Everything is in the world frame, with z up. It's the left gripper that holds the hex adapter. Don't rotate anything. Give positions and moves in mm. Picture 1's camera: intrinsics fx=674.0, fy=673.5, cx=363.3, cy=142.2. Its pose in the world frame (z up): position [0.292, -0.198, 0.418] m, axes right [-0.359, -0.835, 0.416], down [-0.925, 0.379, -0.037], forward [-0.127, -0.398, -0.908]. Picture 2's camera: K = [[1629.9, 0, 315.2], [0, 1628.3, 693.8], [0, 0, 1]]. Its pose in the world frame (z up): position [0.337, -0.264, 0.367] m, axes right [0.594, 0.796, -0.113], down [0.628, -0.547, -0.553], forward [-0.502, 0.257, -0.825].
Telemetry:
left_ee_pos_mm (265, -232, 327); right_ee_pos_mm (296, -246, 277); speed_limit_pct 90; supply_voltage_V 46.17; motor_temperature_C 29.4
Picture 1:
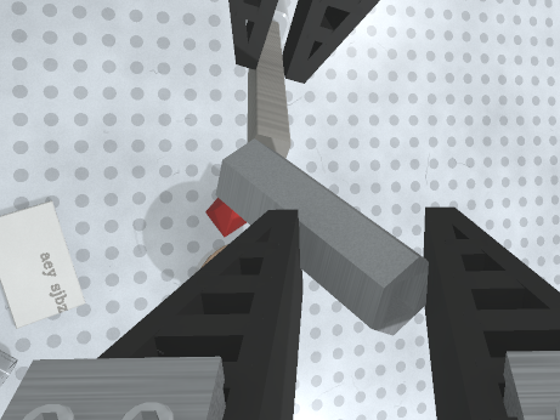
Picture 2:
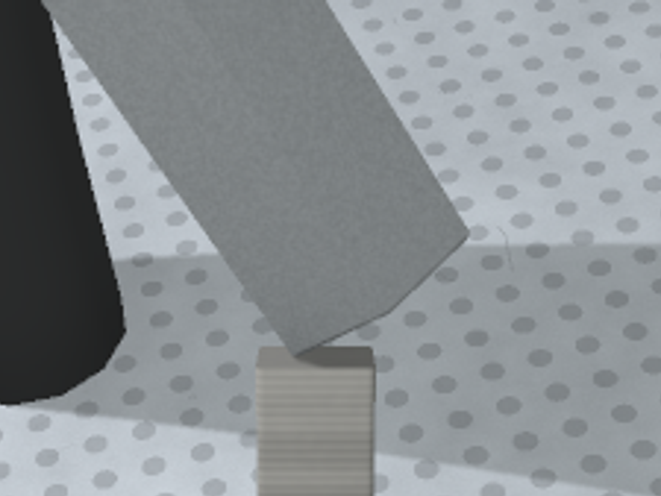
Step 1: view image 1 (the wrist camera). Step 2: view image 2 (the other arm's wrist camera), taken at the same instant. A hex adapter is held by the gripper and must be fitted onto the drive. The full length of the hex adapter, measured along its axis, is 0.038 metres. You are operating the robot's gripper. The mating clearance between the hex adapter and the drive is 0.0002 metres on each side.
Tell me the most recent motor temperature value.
29.4 C

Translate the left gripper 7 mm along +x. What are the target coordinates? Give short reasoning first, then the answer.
Now at (265, -232, 327)
Move by (7, 0, 0)
x: 265 + 7 = 272
y: -232 + 0 = -232
z: 327 + 0 = 327
Answer: (272, -232, 327)

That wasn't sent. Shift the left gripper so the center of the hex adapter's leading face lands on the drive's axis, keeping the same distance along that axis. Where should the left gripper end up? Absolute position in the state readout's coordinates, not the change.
(265, -236, 329)
